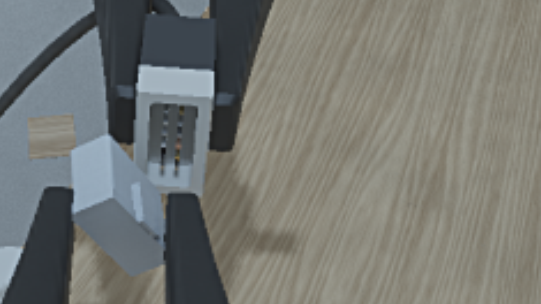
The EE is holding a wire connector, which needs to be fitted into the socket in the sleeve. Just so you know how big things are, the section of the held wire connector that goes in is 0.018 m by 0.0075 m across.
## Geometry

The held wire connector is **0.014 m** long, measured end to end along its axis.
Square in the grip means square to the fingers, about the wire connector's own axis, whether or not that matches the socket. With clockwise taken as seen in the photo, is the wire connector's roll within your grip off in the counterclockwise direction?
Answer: Yes

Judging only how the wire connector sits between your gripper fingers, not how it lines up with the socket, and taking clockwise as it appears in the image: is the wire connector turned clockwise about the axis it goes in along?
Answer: No

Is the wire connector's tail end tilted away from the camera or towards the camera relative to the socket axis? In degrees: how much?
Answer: away, 5°

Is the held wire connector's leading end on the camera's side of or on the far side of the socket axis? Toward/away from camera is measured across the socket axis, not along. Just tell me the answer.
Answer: far side

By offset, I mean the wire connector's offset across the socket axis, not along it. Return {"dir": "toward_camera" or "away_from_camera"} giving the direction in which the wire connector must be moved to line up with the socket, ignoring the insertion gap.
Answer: {"dir": "toward_camera"}

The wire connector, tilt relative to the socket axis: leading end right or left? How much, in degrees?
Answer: left, 10°

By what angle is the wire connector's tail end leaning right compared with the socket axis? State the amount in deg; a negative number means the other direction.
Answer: 10

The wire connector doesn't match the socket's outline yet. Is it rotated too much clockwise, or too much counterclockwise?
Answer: It's rotated too much counterclockwise.

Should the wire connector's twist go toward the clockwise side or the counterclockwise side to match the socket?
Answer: clockwise
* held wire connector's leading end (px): [116, 172]
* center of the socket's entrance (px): [171, 146]
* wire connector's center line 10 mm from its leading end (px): [120, 217]
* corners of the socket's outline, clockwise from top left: [150, 102], [198, 105], [190, 187], [145, 184]
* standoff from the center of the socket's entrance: 0.36 cm
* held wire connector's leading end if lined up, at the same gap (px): [170, 160]
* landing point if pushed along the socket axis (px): [118, 158]
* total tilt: 11°
